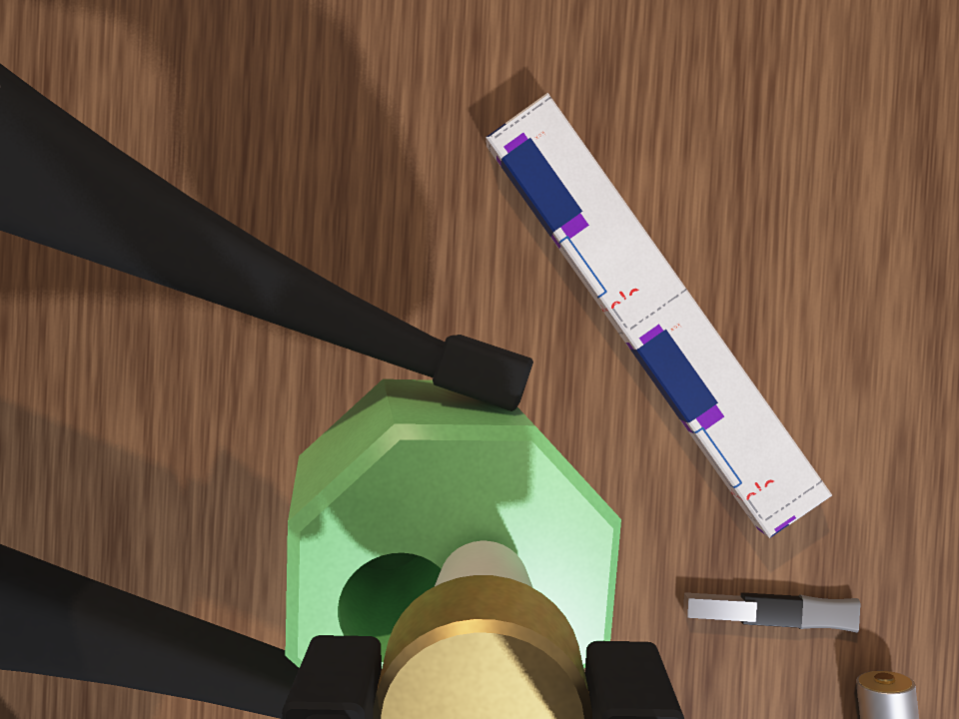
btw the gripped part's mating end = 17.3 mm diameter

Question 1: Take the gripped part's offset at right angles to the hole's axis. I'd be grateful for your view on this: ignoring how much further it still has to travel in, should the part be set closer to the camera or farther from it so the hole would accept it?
farther

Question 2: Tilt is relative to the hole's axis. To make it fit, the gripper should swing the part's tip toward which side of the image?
Left

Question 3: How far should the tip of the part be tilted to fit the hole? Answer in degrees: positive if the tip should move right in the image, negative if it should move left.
-10°
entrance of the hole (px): (397,608)
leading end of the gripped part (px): (483,583)
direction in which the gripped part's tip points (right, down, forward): [0.01, -0.18, 0.98]
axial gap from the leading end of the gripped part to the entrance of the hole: 2.0 mm
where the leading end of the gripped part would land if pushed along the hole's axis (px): (481,577)
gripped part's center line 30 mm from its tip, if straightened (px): (529,698)
